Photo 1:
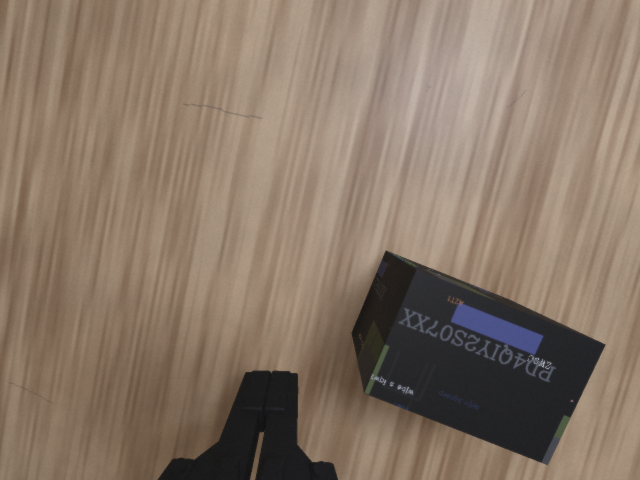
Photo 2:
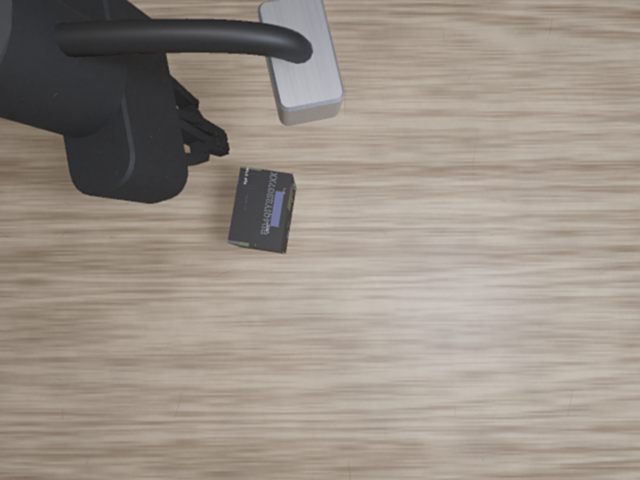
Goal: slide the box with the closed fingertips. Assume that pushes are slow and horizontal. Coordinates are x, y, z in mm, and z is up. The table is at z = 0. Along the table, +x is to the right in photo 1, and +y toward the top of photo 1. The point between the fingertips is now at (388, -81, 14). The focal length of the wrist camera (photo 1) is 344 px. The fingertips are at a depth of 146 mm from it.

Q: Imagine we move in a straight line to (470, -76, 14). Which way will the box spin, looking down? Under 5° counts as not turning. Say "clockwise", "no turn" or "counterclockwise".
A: counterclockwise
